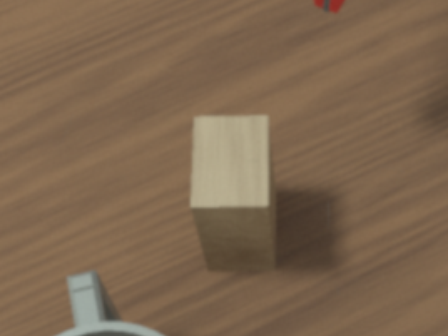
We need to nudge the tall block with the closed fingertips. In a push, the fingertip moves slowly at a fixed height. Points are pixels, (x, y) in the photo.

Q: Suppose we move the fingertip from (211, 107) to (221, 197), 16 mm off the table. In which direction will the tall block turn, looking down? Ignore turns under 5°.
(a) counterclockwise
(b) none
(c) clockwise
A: a
